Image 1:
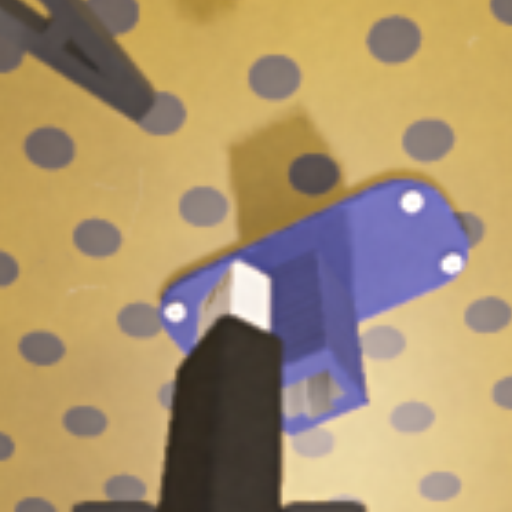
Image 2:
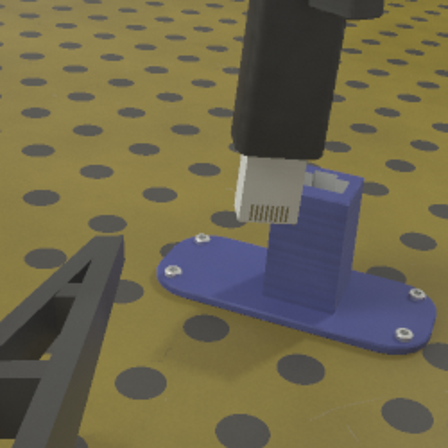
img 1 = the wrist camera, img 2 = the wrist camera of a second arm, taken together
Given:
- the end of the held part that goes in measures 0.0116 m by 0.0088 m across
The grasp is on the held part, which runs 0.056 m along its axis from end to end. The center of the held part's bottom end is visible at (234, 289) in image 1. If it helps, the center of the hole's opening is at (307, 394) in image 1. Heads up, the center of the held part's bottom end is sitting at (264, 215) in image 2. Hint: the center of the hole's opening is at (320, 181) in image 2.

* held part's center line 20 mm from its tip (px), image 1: (227, 380)
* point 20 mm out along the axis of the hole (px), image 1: (314, 486)
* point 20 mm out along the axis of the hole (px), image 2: (331, 100)
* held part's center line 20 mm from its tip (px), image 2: (279, 122)
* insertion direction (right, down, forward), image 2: [-0.10, 0.95, 0.29]
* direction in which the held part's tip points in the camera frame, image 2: [-0.14, 0.94, 0.31]
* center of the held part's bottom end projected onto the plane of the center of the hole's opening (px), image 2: (262, 237)
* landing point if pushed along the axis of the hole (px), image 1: (234, 271)
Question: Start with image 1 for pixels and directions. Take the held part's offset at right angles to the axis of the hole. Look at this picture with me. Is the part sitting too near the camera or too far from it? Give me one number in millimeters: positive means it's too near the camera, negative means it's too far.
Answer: +30 mm
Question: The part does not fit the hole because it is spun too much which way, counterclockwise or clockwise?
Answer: counterclockwise
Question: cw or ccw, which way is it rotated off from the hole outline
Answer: ccw
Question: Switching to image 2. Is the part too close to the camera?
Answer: Yes.
